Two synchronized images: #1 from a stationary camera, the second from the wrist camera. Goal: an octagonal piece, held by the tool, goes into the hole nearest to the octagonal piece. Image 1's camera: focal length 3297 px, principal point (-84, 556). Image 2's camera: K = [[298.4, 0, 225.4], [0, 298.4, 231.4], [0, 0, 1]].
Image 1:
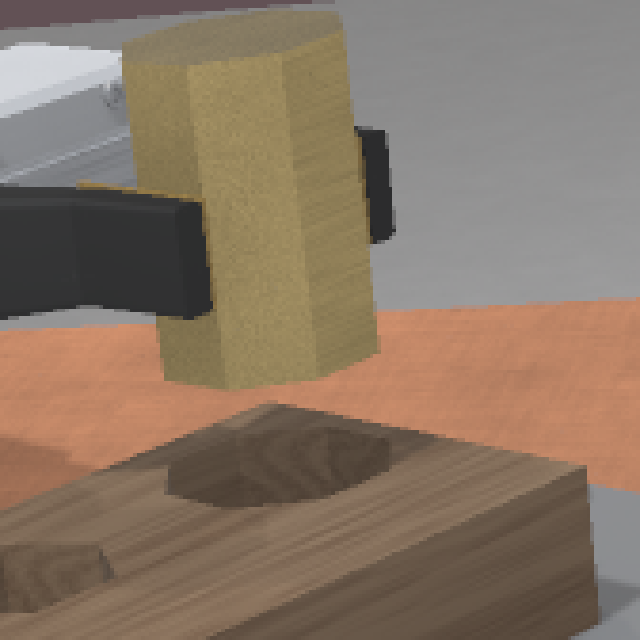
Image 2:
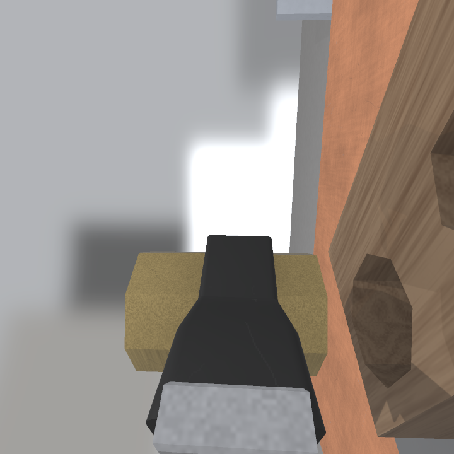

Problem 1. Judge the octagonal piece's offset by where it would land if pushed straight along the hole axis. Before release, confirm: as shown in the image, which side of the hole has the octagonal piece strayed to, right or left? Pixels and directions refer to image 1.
Right
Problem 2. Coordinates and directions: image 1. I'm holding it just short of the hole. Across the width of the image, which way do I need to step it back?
To the left.
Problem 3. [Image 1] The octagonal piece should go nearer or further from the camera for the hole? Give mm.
Further, 2 mm.
